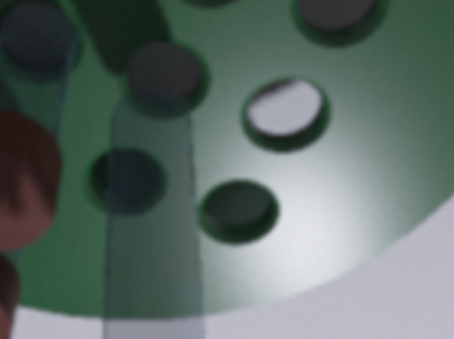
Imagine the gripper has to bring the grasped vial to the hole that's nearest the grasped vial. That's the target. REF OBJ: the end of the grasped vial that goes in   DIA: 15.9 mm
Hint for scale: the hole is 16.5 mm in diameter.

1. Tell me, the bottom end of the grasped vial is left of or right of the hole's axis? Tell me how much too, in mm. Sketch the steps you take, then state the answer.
Tip at [151, 116], hole at [164, 80]
Gap along the axis ≈ 10.8 mm
Pushed straight in, it lands at [151, 89]
Its miss has a component of 12.8 px left
Scale that way ≈ 4.77 px/mm
Offset = 12.8 / 4.77 = 2.7 mm
Answer: 2.7 mm left
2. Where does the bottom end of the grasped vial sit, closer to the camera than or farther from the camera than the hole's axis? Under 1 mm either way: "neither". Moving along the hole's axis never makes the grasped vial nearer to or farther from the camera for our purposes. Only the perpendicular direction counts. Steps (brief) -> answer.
Tip at [151, 116], hole at [164, 80]
Gap along the axis ≈ 10.8 mm
Pushed straight in, it lands at [151, 89]
Its miss has a component of 9.3 px farther from the camera
Scale that way ≈ 4.16 px/mm
Offset = 9.3 / 4.16 = 2.2 mm
Answer: farther
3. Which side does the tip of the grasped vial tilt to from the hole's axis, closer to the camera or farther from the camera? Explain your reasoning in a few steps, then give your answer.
Tip at [151, 116]
30 mm back along its center line: [152, 234]
If it were straight, that would be at [150, 209]
The difference has a component of 26.8 px farther from the camera
At about 4.64 px/mm, that's 26.8 / 4.64 = 5.8 mm
Its back end leans asin(5.8 / 30) = 11° that way, so its tip points closer to the camera
Answer: closer
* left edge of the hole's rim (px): [124, 80]
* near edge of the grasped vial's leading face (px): [151, 89]
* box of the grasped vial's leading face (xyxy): [115, 89, 187, 142]
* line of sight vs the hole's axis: 29°
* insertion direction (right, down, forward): [0.00, -0.50, 0.87]
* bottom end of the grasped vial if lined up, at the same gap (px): [164, 106]
